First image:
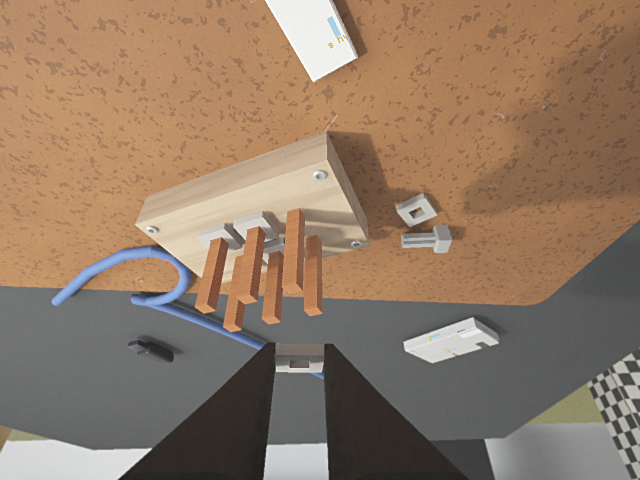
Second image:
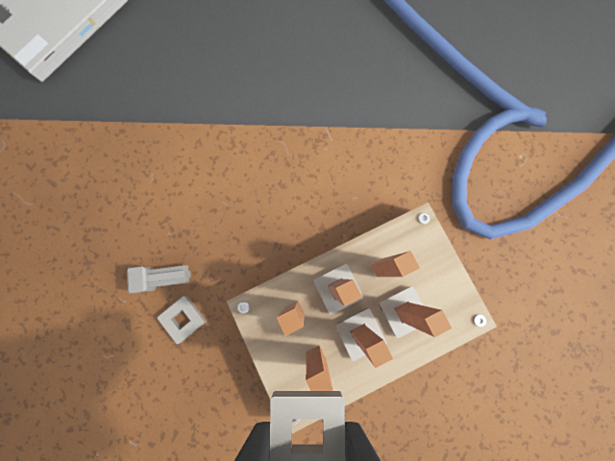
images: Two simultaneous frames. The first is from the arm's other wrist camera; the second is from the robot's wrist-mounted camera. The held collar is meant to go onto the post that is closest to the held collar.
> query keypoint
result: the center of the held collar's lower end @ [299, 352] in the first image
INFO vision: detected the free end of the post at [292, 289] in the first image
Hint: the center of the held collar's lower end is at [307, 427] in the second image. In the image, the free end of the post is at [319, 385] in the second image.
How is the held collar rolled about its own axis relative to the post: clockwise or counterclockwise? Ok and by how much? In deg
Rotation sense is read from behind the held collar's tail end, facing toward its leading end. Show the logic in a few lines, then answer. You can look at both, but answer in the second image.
Across its leading end, its midline runs from [272, 427] to [342, 427]
Matched to the post, that would run from [275, 444] to [339, 411]
So it's rolled about 26° clockwise
So: 26° clockwise

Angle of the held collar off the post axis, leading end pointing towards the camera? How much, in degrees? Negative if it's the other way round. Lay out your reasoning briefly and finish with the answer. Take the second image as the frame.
If it were straight, the held collar would be seen about 22° from end-on
It's seen about 22° from end-on
Its tail end leans 22 - 22 = 0°
So: 0

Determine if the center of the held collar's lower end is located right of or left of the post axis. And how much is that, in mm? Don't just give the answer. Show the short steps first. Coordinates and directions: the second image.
Leading end at [307, 427], post at [319, 385]
Gap along the axis ≈ 25.2 mm
Pushed straight on, it lands at [307, 390]
Its miss has a component of 12.2 px left
Scale that way ≈ 3.39 px/mm
Offset = 12.2 / 3.39 = 3.6 mm
So: 3.6 mm left

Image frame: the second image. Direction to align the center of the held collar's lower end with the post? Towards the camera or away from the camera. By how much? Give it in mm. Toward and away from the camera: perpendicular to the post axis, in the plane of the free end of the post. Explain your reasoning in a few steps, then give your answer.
The second image: leading end at [307, 427], post at [319, 385]
The first image: leading end at [299, 352], post at [292, 289]
Let g be the gap along the axis, d the offset away from the second image's camera, and s the offset to the right in the second image
s ≈ -3.6 mm
In the second image it looks 8.2 mm out along the axis: 0.29 g + 0.96 d + 0.05 s = 8.2
In the first image it looks 20.8 mm out along the axis: 0.86 g - 0.51 d + 0.04 s = 20.8
Solving: g = 25.0 mm, d = 1.2 mm
So: 1.2 mm towards
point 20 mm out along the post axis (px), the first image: [289, 338]
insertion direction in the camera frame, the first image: [-0.01, -0.78, 0.63]
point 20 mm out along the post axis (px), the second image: [322, 411]
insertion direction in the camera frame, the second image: [0.00, 0.14, 0.99]
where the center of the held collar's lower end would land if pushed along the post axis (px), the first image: [301, 287]
